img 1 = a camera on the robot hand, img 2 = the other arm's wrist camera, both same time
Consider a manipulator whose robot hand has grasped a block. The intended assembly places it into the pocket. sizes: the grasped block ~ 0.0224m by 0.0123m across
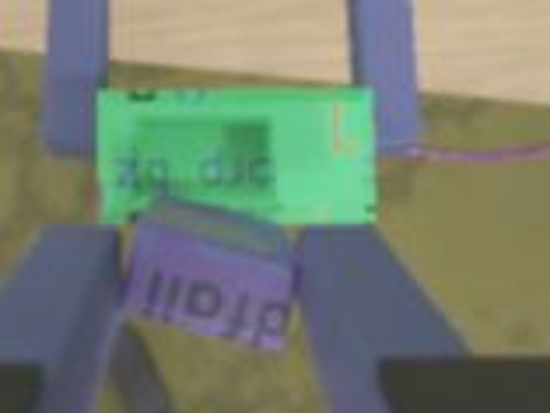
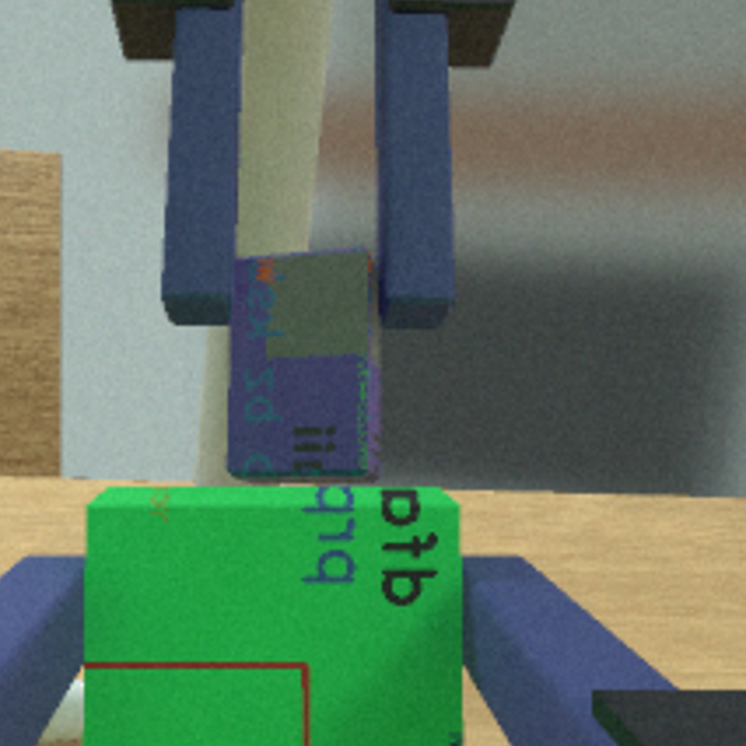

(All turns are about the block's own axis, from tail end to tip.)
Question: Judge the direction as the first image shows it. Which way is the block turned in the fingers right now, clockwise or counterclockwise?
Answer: Clockwise

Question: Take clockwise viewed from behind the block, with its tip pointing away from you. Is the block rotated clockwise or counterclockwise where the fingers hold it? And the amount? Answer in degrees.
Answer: Clockwise, 15.7°

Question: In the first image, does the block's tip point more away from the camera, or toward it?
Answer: Away

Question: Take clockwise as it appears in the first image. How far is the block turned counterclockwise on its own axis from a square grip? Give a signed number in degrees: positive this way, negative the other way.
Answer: -15.7

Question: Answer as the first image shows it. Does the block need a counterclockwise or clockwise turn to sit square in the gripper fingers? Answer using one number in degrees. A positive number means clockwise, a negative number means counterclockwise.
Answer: -15.7
